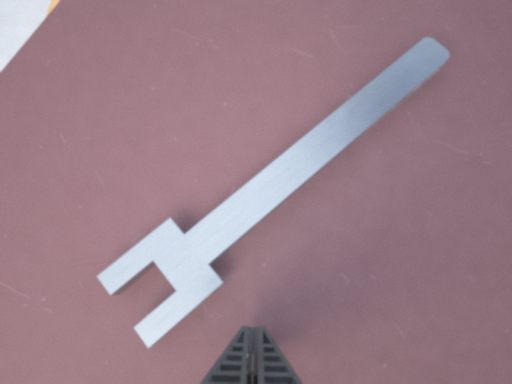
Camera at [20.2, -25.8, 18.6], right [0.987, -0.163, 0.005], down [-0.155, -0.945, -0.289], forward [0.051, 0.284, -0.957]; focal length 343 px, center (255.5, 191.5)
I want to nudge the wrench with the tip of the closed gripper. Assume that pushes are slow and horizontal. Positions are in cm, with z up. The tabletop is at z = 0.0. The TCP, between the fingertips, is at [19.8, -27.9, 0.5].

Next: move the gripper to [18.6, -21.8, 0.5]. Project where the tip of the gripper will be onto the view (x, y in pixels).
[212, 224]

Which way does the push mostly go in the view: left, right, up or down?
up

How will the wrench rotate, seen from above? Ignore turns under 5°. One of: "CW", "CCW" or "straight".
CW

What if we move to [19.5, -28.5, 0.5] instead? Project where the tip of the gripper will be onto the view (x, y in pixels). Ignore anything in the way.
[247, 354]
